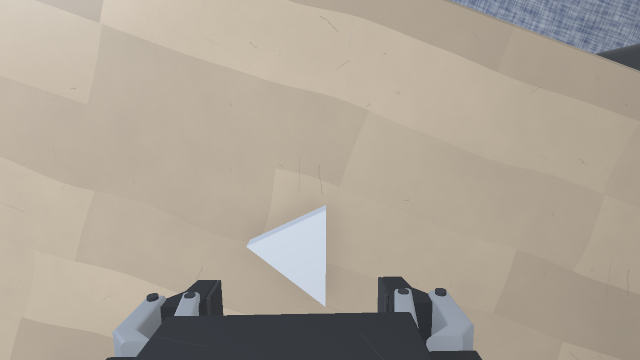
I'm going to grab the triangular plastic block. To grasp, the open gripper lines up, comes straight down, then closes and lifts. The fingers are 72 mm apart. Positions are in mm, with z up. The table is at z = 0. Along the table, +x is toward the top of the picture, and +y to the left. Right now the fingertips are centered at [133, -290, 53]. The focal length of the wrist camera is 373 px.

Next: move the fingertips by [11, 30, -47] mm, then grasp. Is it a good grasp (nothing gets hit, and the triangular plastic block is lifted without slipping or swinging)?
No

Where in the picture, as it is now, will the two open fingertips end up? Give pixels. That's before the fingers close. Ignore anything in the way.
[190, 247] and [313, 245]

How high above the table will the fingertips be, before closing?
7 mm

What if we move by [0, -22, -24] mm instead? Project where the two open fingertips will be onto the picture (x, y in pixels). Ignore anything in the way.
[275, 281] and [411, 278]

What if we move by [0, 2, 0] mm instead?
[218, 303] and [373, 301]

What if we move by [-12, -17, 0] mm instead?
[260, 326] and [413, 324]

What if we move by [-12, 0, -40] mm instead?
[241, 289] and [366, 286]

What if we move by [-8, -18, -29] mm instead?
[270, 291] and [401, 289]

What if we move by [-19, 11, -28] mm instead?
[217, 310] and [348, 307]
